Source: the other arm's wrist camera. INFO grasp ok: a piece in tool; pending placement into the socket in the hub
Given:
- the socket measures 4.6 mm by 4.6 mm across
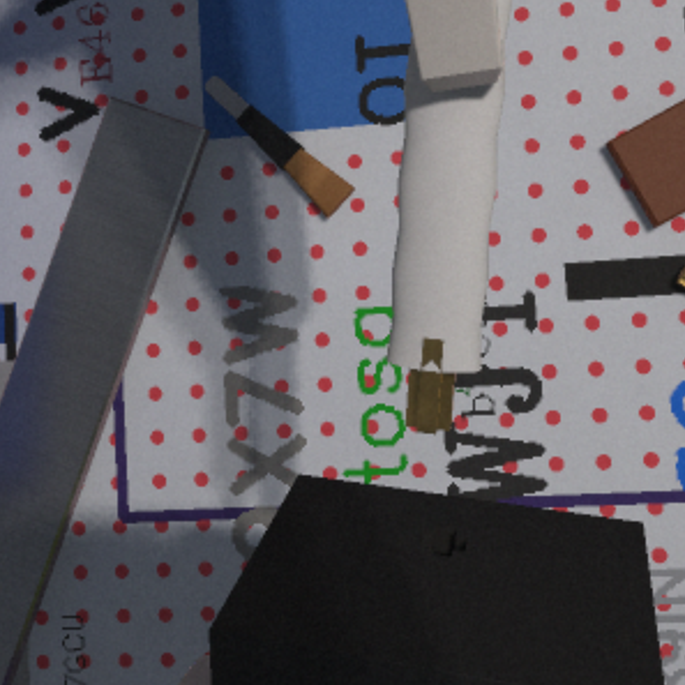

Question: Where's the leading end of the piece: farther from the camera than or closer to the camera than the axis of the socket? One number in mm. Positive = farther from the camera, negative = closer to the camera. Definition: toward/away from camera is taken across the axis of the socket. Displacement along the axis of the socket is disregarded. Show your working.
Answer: Tip at (428, 425), socket at (443, 540)
Gap along the axis ≈ 13.2 mm
Pushed straight in, it lands at (422, 544)
Its miss has a component of 5.6 px closer to the camera
Scale that way ≈ 6.2 px/mm
Offset = 5.6 / 6.2 = 0.9 mm
Answer: -0.9
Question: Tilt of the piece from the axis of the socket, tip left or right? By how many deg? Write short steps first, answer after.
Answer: Tip at (428, 425)
30 mm back along its center line: (453, 100)
If it were straight, that would be at (443, 102)
The difference has a component of 9.3 px right
At about 11.77 px/mm, that's 9.3 / 11.77 = 0.8 mm
Its back end leans asin(0.8 / 30) = 2° that way, so its tip points left
Answer: left, 2 deg
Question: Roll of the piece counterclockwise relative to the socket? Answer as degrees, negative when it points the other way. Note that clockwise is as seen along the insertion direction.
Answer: +3
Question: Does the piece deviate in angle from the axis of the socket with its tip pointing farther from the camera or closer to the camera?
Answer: closer
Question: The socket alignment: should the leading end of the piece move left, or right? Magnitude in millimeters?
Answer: right, 2.0 mm
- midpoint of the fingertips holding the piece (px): (467, 82)
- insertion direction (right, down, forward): [-0.03, 0.95, 0.30]
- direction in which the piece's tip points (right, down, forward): [-0.06, 0.98, 0.19]
